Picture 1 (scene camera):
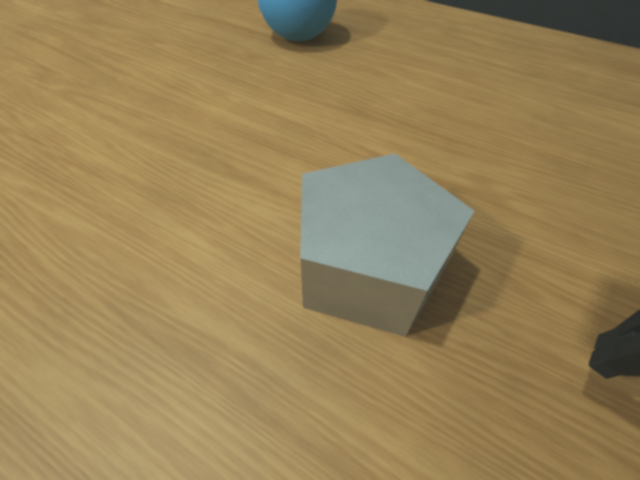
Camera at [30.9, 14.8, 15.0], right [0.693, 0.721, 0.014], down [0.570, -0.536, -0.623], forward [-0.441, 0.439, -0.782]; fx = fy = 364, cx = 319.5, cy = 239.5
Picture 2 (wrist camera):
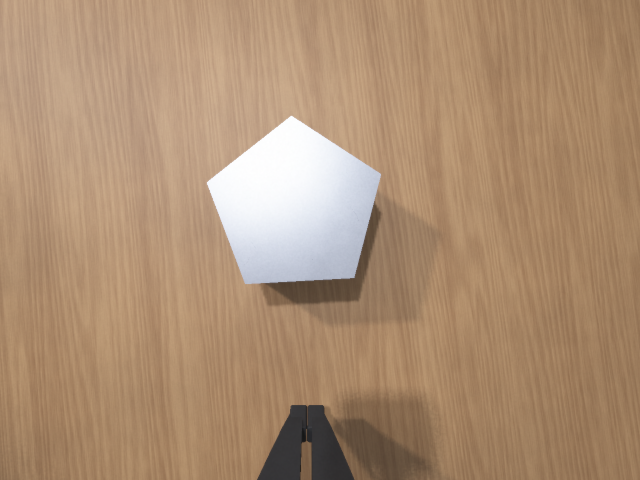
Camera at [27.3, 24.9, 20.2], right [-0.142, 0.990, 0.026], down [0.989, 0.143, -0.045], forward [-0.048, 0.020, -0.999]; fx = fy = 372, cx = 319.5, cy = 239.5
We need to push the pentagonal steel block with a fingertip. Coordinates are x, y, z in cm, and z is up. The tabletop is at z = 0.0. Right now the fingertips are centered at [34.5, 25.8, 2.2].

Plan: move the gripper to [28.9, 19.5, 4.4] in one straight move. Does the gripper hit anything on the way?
No

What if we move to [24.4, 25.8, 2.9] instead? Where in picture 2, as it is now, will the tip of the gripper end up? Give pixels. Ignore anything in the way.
[338, 197]

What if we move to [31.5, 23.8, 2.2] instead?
[274, 341]

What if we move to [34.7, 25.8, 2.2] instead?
[306, 415]

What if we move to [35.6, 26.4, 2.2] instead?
[316, 435]
